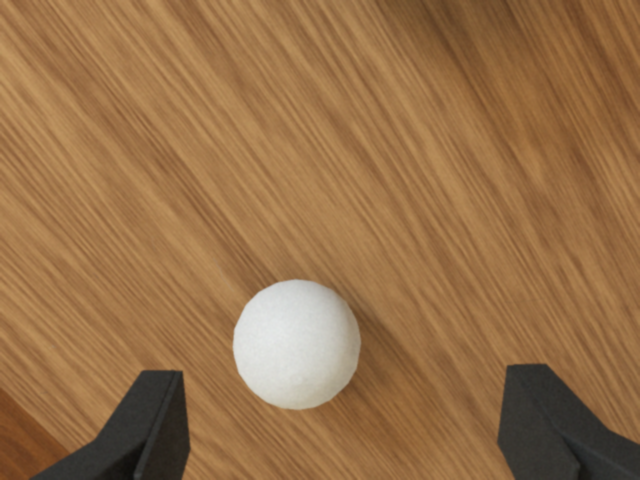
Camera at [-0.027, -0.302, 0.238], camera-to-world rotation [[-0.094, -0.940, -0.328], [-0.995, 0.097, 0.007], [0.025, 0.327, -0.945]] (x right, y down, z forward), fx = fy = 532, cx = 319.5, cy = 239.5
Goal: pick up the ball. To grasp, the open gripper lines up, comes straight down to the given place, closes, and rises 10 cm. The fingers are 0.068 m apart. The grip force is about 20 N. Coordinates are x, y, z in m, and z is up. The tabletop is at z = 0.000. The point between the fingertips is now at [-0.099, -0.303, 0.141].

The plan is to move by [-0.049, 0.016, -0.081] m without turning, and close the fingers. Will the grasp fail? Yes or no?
Yes

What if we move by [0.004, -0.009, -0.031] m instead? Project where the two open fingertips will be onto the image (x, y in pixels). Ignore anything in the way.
[241, 322] and [494, 318]

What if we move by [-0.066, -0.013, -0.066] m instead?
[289, 443] and [471, 439]

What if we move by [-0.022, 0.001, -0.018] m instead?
[214, 439] and [474, 434]

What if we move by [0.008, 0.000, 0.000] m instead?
[180, 379] and [501, 373]
